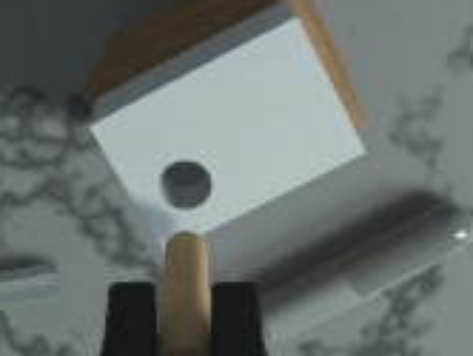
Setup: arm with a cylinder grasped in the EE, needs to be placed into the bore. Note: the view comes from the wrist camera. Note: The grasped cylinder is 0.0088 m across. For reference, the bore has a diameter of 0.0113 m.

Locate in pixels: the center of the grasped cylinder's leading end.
(185, 250)

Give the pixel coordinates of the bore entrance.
(185, 185)

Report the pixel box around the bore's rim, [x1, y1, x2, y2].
[159, 160, 211, 209]

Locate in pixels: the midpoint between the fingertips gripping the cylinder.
(183, 341)

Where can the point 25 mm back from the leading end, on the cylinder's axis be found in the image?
(184, 292)

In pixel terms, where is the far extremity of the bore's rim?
(185, 209)

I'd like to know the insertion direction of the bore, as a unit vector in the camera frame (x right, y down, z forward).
[-0.01, -0.37, 0.93]

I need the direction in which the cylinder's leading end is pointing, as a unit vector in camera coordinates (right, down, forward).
[0.00, -0.26, 0.97]

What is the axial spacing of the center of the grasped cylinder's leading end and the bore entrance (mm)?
8.3

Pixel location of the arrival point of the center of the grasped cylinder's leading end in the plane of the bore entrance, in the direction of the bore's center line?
(185, 234)

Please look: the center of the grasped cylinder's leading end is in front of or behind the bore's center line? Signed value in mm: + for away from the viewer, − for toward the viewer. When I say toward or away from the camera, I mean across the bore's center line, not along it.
11.5

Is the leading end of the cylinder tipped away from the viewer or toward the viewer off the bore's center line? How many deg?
7° away

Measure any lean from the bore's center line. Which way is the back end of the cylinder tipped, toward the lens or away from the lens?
Toward the lens
